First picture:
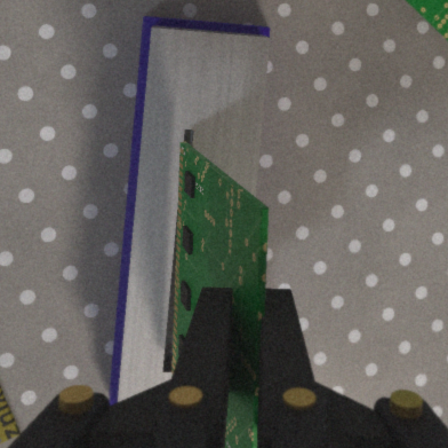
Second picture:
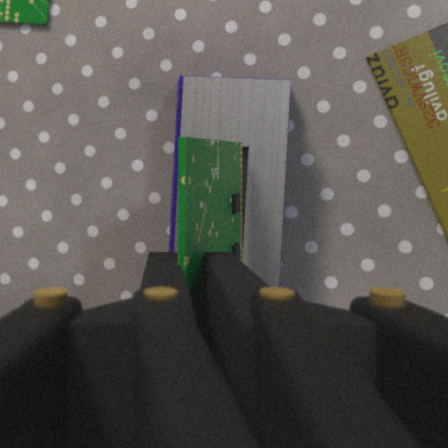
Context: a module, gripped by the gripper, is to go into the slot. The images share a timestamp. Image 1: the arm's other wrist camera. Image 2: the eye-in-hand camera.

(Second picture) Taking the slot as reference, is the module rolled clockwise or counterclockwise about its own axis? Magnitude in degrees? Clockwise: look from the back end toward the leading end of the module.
Counterclockwise, 3 degrees
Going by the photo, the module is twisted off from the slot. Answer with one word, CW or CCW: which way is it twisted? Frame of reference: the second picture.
CCW
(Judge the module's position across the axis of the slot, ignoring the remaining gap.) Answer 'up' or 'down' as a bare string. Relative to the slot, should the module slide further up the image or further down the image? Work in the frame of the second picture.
down
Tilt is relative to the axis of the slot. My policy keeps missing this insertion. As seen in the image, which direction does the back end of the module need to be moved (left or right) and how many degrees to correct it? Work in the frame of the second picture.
Right, 13 degrees
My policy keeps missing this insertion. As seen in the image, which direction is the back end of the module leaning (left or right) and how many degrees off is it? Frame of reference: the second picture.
Left, 13 degrees
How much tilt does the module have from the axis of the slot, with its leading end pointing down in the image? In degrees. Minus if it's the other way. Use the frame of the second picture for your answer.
0
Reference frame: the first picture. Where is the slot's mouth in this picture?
x=178, y=251
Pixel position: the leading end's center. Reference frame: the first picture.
x=178, y=265
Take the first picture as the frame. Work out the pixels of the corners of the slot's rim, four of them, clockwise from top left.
x=184, y=130, x=193, y=131, x=171, y=370, x=162, y=370
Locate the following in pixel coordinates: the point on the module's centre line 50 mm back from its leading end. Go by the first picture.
x=237, y=356
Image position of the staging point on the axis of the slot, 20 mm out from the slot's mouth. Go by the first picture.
x=179, y=279
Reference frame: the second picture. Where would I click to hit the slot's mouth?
x=238, y=254
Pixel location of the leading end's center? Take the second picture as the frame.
x=239, y=253
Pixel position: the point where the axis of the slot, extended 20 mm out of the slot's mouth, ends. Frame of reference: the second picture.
x=242, y=268
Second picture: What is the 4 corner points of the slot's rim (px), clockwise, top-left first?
x=240, y=147, x=248, y=147, x=237, y=362, x=228, y=361
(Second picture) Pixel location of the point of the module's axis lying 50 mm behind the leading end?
x=197, y=293
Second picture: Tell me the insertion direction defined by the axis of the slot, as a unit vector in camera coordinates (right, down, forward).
[0.13, 0.00, 0.99]
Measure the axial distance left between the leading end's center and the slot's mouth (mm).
7.0 mm
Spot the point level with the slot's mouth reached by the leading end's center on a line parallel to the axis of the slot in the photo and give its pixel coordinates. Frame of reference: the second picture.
x=238, y=249
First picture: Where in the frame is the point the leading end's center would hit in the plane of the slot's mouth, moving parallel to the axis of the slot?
x=178, y=256
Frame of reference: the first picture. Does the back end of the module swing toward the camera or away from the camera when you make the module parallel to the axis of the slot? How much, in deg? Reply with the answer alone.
Toward, 1 degree
